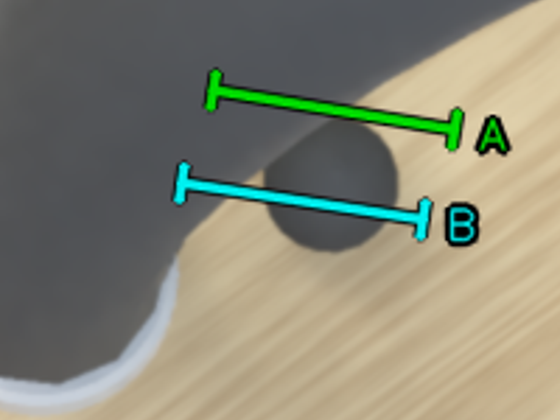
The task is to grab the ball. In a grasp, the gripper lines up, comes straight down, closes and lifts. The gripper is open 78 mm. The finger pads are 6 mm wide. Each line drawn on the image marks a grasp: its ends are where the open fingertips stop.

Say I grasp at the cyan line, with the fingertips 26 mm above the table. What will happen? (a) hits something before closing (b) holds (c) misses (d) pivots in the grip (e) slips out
b
